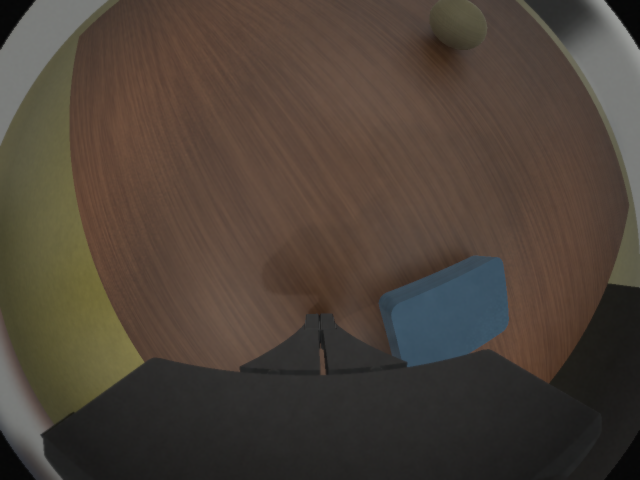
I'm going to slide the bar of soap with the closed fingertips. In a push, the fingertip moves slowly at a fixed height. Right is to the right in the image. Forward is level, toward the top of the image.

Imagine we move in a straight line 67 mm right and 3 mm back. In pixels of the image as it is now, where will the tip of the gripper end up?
(414, 321)

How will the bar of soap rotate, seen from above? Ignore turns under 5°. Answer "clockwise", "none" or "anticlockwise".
none

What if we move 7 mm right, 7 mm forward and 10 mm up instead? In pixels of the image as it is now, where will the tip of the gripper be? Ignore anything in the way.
(330, 318)

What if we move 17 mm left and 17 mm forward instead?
(293, 298)

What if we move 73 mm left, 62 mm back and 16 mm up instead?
(218, 401)
